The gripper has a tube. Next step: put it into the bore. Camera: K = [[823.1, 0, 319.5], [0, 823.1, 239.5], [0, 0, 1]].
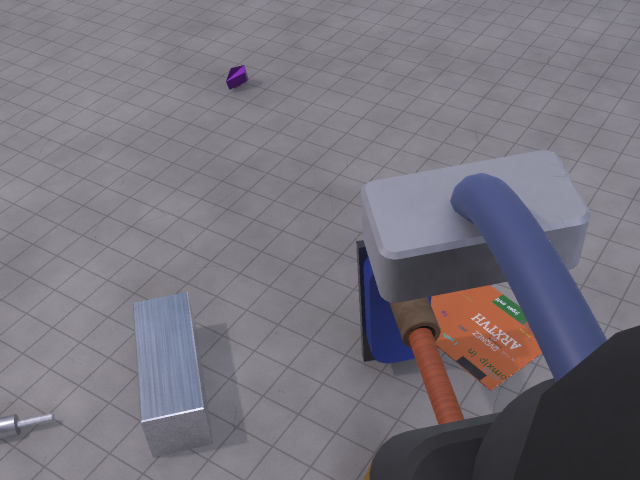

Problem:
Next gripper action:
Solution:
Move the tube 0.7 mm to the right and 0.7 mm away from the viewer. Then guide it straight in.
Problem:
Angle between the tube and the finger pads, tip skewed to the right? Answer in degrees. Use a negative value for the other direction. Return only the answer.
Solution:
0
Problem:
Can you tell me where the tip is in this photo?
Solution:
(420, 335)
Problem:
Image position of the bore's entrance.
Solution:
(421, 335)
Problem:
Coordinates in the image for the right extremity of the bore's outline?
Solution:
(435, 330)
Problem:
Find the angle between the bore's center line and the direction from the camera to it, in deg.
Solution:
50
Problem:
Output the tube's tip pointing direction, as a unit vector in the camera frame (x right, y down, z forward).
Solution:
[-0.19, -0.67, 0.72]
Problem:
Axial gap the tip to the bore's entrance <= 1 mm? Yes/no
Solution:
Yes
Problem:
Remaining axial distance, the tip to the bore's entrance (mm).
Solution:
0.3 mm
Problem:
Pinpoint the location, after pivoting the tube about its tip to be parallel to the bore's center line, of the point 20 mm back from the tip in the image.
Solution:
(433, 370)
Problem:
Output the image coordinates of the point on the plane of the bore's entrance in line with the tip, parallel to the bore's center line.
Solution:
(419, 335)
